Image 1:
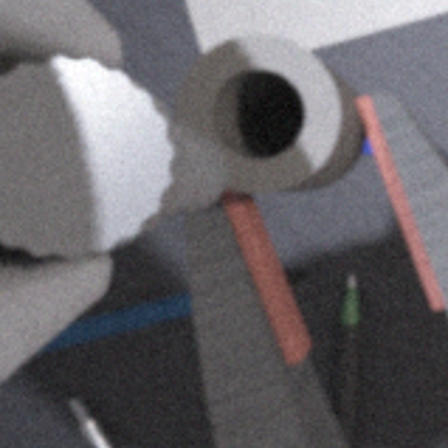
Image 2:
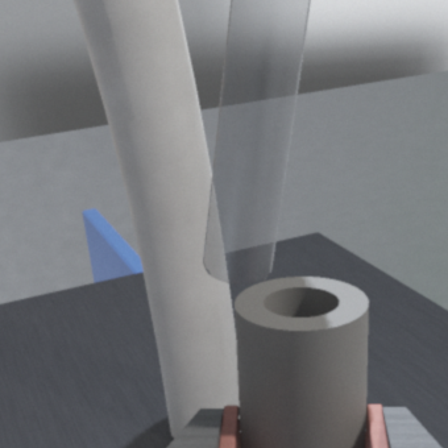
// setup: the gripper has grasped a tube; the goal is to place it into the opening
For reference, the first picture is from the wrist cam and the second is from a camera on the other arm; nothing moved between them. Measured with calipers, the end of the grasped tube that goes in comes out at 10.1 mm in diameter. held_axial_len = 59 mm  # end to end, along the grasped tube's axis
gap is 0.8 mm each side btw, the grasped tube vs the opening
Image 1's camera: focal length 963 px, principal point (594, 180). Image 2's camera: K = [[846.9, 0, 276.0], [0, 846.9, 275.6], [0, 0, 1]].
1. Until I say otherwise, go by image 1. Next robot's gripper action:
Tilt the tube's back end 9.4 deg left, pivoting on its tip. Shift the tube 7.3 mm right and 7.7 mm toward the top of the picture. Then guide it straight in.
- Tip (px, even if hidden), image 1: (184, 172)
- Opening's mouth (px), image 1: (259, 114)
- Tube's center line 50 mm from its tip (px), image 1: (94, 161)
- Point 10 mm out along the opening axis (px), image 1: (240, 108)
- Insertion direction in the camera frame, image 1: [-0.12, 0.00, 0.99]
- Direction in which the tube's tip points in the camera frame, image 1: [-0.28, 0.01, 0.96]
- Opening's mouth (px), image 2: (301, 301)
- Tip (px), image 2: (236, 270)
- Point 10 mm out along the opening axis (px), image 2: (300, 240)
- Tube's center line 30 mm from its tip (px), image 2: (262, 65)
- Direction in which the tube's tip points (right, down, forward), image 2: [-0.13, 0.90, 0.42]
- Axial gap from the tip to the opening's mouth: 7.1 mm
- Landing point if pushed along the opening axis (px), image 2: (238, 315)
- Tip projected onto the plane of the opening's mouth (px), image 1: (200, 173)
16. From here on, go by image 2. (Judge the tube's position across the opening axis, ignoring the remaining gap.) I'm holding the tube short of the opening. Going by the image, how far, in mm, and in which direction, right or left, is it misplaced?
9.6 mm, left
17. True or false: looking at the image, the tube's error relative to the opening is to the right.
False
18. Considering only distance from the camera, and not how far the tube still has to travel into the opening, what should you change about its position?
Move it farther from the camera
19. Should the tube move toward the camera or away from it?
away
